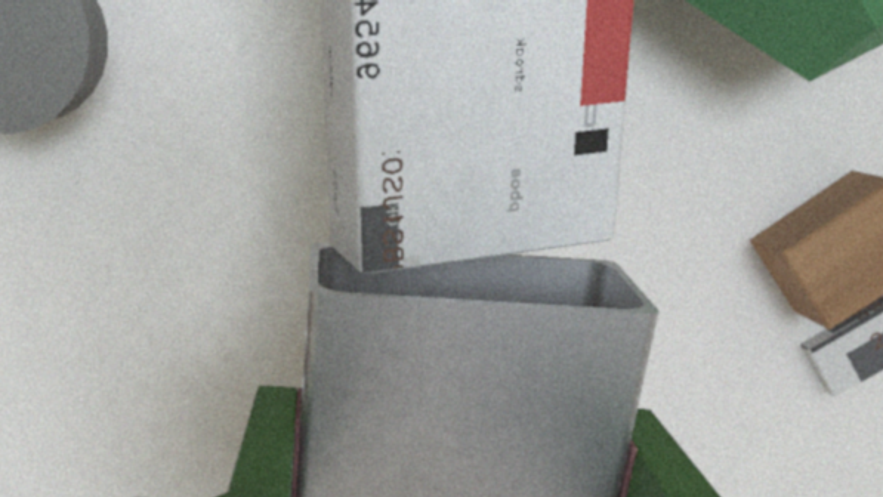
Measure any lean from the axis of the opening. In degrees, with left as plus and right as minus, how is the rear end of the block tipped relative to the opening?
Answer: +6°
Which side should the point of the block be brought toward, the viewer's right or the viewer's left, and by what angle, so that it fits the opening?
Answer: The viewer's left, 6°
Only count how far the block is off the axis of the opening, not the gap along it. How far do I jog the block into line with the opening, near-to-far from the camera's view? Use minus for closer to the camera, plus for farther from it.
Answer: -10.0 mm
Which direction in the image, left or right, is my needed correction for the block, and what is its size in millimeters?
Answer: Right, 1.3 mm
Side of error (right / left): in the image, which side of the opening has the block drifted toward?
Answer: Left
